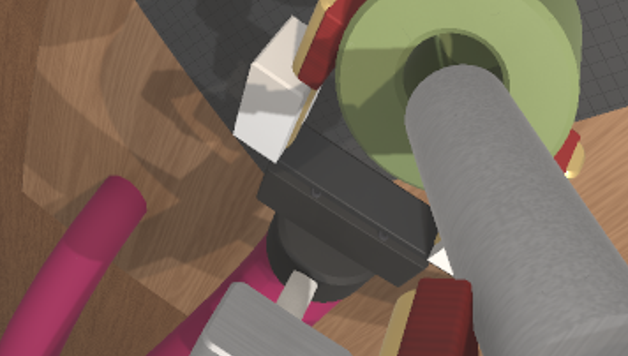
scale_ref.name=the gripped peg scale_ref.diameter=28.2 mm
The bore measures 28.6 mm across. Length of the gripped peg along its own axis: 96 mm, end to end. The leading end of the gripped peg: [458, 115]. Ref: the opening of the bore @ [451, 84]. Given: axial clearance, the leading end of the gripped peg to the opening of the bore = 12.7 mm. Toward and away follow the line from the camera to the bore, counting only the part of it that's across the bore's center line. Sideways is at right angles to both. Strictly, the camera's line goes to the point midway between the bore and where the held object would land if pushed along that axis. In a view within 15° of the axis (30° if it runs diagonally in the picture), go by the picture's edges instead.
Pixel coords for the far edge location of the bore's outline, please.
[432, 126]
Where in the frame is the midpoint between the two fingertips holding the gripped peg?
[570, 323]
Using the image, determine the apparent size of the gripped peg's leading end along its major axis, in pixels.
108
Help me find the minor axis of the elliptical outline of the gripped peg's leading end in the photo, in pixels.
95
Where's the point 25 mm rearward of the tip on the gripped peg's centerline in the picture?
[480, 160]
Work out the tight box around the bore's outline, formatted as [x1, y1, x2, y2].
[401, 35, 502, 130]
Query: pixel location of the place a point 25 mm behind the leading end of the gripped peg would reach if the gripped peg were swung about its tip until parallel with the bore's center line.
[439, 162]
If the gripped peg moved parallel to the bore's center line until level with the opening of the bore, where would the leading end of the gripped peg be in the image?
[466, 96]
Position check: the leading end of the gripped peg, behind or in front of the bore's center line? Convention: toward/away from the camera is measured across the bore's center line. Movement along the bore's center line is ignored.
behind
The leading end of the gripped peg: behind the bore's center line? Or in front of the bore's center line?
behind
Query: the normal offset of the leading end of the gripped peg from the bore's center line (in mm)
5.4
